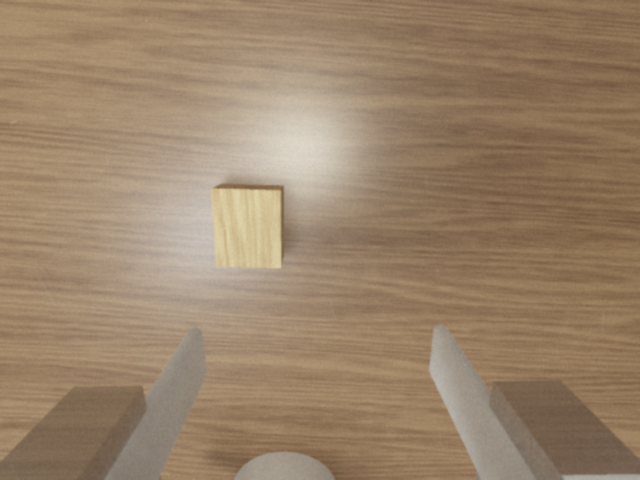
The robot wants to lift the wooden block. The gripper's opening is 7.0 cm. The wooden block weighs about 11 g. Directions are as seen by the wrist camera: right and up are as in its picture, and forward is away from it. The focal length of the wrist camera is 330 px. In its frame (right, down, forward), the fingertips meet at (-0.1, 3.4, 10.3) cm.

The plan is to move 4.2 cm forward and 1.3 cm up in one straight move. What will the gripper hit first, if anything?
Nothing

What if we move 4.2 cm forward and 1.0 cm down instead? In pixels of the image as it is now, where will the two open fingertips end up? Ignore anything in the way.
(238, 341) and (398, 340)

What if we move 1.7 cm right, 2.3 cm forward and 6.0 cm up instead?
(271, 173) and (455, 171)

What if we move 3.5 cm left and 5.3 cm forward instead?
(169, 313) and (318, 311)

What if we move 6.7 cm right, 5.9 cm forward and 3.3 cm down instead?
(385, 379) and (527, 377)

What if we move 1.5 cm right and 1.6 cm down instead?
(253, 401) and (477, 398)

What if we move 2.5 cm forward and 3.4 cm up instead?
(228, 241) and (408, 240)

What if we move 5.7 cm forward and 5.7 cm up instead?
(246, 193) and (391, 192)
